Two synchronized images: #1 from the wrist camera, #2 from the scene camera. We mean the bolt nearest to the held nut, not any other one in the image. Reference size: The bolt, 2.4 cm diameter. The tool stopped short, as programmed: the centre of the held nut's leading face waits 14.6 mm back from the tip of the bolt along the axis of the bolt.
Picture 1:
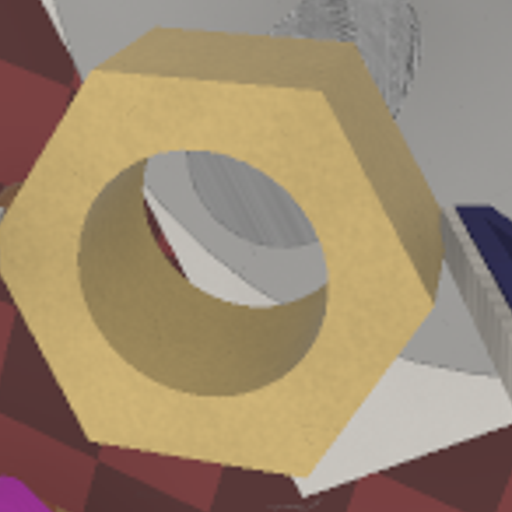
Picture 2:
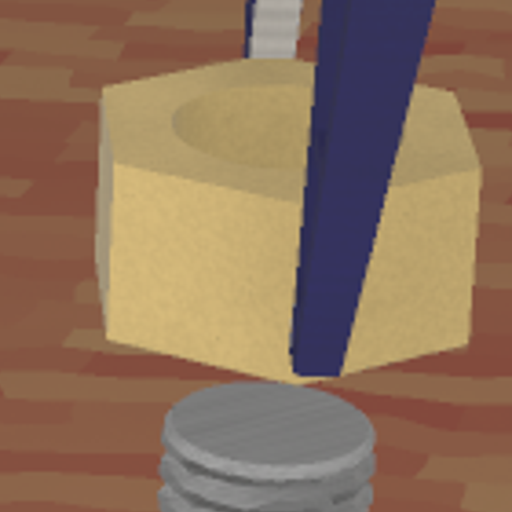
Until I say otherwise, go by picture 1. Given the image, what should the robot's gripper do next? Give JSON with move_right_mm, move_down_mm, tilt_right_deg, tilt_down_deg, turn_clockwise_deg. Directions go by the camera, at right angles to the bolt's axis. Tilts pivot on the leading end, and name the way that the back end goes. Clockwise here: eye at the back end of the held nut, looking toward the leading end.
{"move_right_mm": -0.2, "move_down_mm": 0.0, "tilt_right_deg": 0, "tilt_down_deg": 0, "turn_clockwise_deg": 0}
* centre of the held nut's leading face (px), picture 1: (248, 201)
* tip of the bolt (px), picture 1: (274, 161)
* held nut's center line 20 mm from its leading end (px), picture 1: (200, 273)
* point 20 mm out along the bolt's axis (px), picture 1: (235, 218)
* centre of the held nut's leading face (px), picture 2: (277, 301)
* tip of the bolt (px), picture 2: (269, 422)
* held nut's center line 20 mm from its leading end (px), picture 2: (287, 130)
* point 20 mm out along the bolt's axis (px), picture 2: (280, 255)
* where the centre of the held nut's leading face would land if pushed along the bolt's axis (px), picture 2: (269, 423)
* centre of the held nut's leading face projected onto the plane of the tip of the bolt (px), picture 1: (275, 161)
